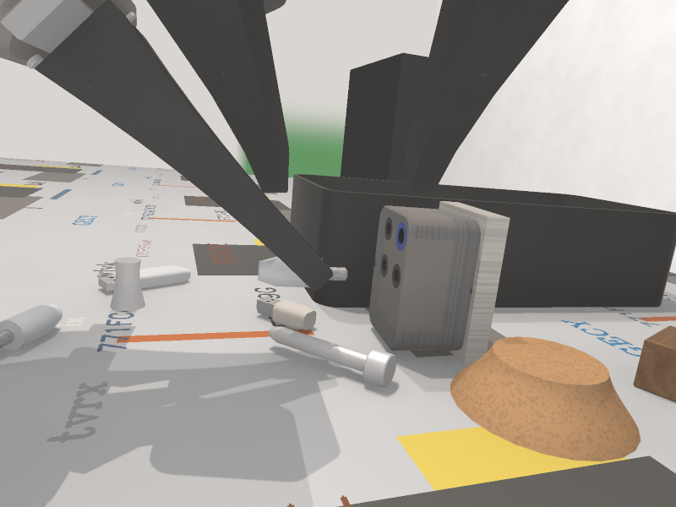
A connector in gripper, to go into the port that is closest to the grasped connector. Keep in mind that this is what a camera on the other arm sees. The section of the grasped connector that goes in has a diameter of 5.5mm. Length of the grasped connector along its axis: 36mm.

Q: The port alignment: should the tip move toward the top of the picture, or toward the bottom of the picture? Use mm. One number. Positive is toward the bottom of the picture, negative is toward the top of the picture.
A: 0.0
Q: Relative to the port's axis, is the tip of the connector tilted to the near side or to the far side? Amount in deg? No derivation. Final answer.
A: 0°
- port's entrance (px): [396, 275]
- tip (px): [346, 274]
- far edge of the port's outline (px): [393, 275]
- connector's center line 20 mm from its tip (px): [299, 272]
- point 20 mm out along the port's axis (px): [351, 274]
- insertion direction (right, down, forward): [0.97, 0.04, 0.22]
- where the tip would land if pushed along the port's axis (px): [396, 275]
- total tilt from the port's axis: 0°
